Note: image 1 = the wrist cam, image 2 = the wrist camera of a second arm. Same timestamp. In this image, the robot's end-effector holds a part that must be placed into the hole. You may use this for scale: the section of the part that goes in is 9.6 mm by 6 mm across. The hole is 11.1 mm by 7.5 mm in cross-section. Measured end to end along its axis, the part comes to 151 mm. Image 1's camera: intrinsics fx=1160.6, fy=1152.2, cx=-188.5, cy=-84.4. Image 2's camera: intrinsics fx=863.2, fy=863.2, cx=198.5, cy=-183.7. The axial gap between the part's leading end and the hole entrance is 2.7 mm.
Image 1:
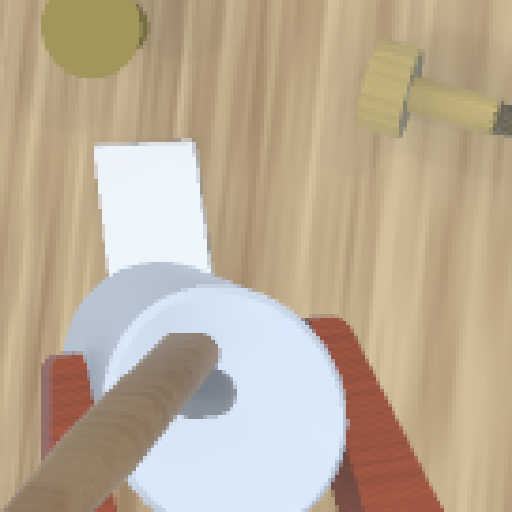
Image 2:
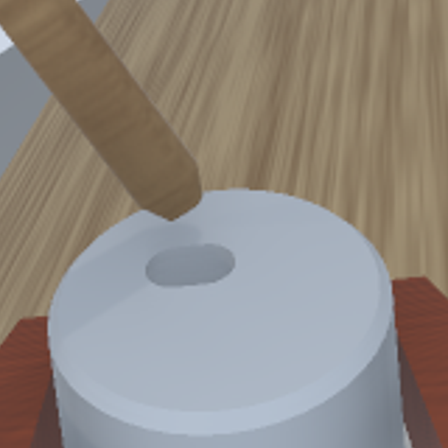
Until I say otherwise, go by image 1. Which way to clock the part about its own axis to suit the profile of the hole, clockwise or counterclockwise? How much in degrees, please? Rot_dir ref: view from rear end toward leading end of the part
Counterclockwise, 3°

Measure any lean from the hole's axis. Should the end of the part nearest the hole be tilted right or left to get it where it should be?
left

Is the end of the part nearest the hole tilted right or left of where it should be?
right

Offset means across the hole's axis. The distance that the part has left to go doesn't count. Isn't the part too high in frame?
Yes

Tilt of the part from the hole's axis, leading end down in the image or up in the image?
Up
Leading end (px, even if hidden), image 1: (195, 345)
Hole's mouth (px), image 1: (203, 393)
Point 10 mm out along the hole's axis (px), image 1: (222, 407)
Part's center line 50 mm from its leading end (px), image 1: (110, 438)
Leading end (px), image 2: (184, 205)
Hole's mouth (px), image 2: (190, 265)
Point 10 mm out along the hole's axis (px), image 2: (181, 189)
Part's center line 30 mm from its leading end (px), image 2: (49, 27)
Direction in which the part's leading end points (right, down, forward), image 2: [0.57, 0.81, 0.13]
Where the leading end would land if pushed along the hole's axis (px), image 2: (186, 224)
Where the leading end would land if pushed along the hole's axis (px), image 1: (190, 342)
